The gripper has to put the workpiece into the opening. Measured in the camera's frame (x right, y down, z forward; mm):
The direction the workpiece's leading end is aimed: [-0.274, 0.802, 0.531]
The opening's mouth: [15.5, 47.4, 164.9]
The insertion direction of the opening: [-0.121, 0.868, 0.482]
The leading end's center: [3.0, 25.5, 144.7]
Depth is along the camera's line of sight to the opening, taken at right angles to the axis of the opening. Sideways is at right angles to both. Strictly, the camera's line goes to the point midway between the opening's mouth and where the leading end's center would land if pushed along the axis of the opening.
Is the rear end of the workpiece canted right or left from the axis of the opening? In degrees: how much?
10 deg right
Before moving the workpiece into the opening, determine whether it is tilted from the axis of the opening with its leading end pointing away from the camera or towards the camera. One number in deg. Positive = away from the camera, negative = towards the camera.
3
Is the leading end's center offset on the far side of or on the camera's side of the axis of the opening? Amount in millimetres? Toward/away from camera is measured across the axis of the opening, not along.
10 mm to the camera's side
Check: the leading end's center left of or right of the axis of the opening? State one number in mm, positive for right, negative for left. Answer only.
-14
